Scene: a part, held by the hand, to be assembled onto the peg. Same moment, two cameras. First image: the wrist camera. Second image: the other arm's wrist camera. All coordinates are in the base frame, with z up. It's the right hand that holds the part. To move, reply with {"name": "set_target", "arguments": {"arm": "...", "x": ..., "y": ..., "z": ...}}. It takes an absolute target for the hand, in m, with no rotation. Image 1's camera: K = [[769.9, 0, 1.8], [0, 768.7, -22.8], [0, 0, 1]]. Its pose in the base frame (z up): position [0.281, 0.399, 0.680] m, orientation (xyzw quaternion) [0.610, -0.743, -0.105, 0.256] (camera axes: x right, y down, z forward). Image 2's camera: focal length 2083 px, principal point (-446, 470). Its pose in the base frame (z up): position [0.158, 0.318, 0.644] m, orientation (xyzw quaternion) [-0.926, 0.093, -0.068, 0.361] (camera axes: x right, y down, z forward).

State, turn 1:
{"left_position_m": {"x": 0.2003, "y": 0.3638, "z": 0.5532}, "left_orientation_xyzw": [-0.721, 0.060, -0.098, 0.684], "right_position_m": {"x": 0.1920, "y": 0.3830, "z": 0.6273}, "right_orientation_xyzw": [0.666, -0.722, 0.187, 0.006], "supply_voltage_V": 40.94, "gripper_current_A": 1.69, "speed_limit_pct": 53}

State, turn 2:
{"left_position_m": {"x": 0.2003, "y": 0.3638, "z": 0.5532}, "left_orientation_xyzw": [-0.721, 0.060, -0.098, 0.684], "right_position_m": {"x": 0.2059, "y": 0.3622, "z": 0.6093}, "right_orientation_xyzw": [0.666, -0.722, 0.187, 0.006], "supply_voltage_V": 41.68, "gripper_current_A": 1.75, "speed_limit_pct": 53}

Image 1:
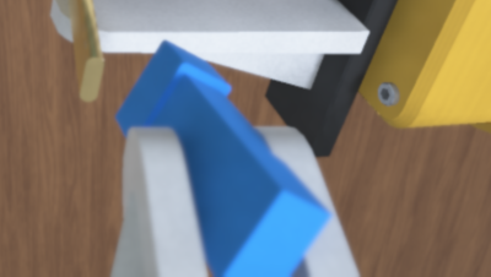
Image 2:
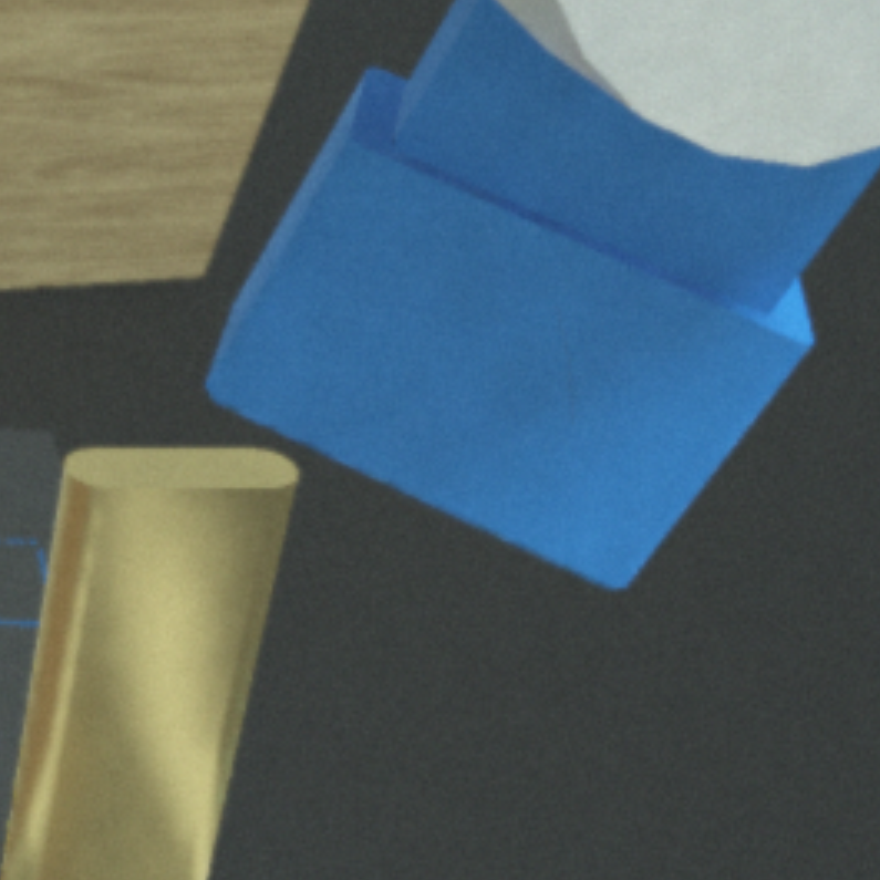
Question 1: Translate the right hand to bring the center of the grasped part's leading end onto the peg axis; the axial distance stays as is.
{"name": "set_target", "arguments": {"arm": "right", "x": 0.2035, "y": 0.3721, "z": 0.6066}}

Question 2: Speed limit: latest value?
53%
